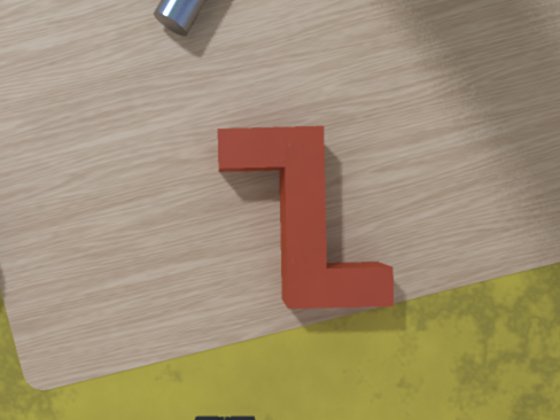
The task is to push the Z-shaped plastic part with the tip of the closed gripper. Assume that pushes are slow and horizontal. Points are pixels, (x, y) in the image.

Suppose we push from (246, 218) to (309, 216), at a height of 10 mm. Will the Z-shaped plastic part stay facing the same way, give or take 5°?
Yes
